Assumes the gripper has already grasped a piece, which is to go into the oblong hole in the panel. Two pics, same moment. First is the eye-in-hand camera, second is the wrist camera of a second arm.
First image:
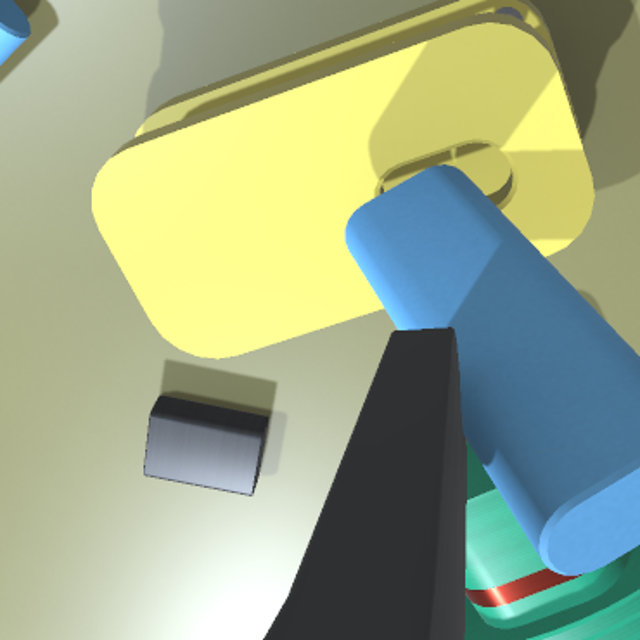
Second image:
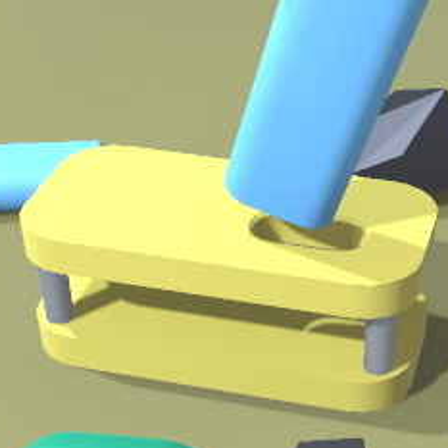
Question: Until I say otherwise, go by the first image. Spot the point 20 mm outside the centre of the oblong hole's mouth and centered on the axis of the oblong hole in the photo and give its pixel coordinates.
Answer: [440, 246]
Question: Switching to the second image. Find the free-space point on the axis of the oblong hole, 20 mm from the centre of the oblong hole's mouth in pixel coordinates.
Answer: [311, 116]
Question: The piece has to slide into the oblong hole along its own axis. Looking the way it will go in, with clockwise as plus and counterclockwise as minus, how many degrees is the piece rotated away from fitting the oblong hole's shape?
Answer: -4°
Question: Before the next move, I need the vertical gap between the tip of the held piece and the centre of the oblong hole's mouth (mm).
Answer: 4.9
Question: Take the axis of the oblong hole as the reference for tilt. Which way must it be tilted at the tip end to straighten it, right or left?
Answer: right
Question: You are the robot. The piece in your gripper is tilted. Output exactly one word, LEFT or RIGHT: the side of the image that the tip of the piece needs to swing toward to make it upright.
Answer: RIGHT
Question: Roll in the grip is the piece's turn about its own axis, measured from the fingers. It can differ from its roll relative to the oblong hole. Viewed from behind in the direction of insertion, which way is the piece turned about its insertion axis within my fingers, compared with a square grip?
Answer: Anticlockwise
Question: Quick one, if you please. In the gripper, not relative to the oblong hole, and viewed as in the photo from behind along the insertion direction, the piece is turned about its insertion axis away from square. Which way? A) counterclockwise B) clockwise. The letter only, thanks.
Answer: A
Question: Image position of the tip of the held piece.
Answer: [278, 198]
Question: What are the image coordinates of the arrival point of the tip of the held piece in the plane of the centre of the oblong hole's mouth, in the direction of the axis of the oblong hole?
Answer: [279, 224]
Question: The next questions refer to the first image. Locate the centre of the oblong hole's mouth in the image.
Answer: [445, 189]
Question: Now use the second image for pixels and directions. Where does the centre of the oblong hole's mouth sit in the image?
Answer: [309, 229]
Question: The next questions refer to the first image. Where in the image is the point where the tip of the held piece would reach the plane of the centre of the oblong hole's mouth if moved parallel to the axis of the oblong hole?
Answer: [410, 200]
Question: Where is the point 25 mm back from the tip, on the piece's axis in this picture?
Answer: [472, 295]
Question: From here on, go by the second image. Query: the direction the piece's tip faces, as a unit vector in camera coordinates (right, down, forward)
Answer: [-0.30, 0.53, 0.79]
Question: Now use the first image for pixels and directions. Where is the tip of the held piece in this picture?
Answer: [408, 213]
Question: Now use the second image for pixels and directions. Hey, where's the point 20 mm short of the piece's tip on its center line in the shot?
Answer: [313, 105]
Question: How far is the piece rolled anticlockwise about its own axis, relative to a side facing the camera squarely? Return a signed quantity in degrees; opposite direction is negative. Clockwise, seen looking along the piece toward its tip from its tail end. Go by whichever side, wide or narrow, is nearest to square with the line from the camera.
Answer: 1
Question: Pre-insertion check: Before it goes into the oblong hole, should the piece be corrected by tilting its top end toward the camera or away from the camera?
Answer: Its top end should be tilted 15° away from the camera.
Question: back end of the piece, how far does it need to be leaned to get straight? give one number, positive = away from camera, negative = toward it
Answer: +15°
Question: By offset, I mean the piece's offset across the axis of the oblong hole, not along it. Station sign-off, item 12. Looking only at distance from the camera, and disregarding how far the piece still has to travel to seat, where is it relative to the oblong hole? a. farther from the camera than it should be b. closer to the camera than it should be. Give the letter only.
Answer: a
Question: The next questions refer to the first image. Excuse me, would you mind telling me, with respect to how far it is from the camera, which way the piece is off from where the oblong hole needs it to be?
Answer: Too far from the camera
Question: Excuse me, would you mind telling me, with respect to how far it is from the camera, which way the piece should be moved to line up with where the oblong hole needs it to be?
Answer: Nearer the camera
